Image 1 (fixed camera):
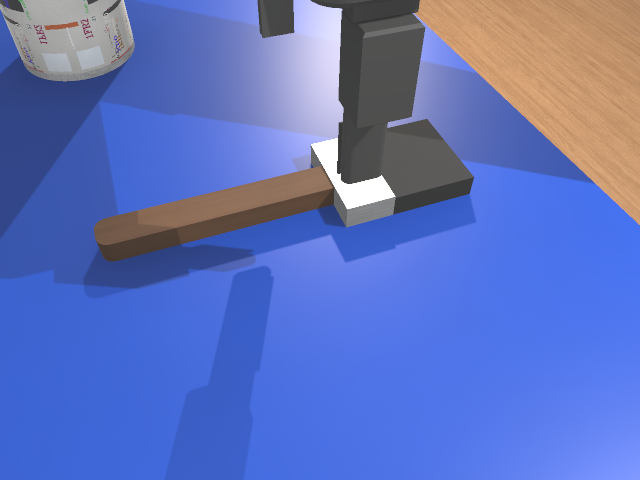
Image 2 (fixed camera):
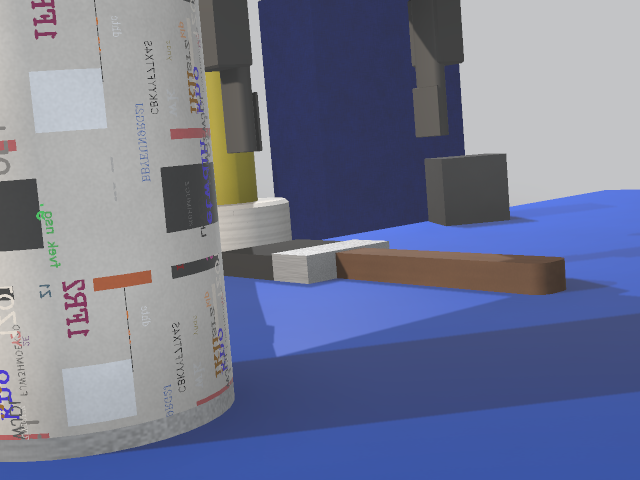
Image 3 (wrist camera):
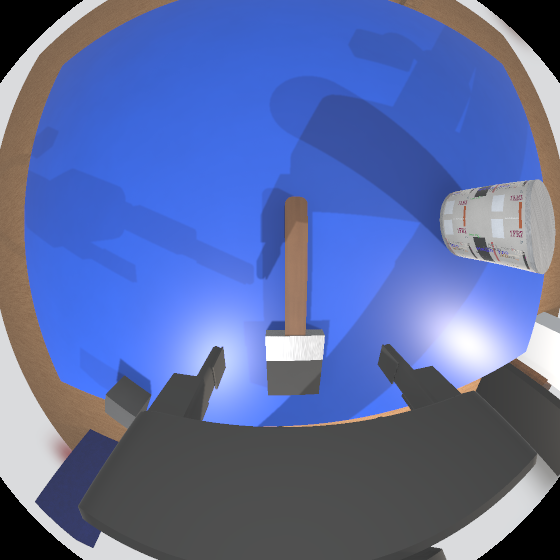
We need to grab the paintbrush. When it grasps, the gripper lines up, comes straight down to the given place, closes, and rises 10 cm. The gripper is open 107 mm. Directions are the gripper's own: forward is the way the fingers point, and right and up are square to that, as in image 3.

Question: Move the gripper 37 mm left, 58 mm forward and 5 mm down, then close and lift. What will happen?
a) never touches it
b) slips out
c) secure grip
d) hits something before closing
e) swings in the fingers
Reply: d
